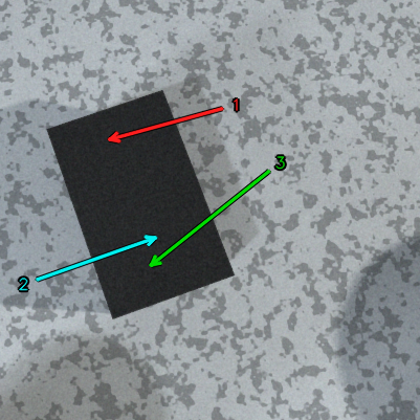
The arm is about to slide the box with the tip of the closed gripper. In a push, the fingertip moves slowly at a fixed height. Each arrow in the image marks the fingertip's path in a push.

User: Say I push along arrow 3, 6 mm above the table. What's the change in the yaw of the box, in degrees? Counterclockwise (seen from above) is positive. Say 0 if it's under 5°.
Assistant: -40
